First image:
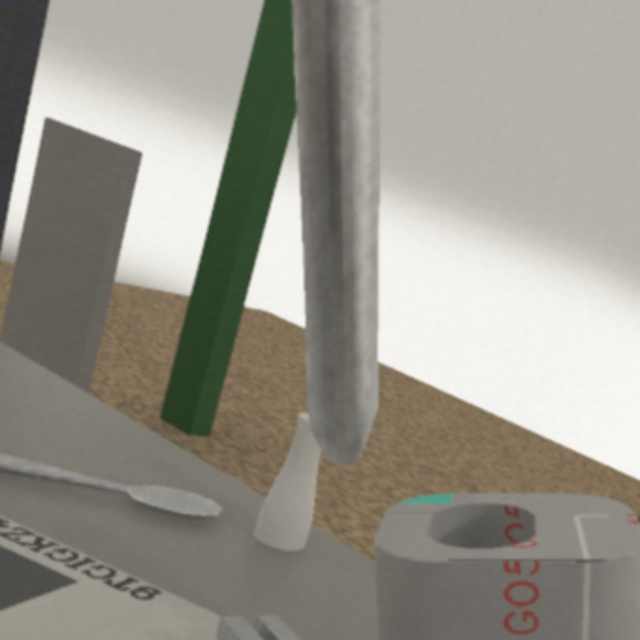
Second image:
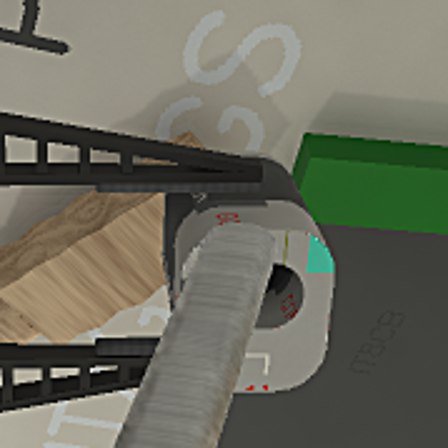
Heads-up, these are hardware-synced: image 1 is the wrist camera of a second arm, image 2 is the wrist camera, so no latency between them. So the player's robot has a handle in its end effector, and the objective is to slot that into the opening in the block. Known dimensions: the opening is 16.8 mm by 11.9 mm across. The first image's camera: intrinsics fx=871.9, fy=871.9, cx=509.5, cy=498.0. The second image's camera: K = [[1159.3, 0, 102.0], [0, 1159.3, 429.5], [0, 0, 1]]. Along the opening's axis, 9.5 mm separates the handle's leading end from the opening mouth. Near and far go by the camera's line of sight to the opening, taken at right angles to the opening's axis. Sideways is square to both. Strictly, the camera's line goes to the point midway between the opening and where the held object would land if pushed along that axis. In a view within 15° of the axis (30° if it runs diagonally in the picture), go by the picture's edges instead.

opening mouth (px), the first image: (482, 524)
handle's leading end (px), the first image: (345, 448)
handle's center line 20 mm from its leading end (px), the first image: (342, 261)
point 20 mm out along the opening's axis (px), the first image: (480, 344)
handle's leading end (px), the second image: (245, 234)
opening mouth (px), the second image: (253, 296)
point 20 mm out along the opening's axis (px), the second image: (270, 350)
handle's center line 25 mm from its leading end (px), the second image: (215, 313)
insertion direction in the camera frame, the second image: [-0.02, -0.50, 0.86]
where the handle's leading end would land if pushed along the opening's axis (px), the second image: (237, 213)
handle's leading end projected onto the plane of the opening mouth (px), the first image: (349, 534)

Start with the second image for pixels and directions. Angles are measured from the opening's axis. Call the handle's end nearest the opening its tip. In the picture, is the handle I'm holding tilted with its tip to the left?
No

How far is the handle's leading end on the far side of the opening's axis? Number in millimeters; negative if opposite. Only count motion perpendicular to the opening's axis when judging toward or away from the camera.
-14.6

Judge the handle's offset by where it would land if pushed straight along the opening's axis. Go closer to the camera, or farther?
Farther.

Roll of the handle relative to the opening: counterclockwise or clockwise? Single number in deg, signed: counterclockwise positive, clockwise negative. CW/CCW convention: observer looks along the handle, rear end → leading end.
0

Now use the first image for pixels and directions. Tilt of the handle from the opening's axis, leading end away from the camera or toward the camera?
away
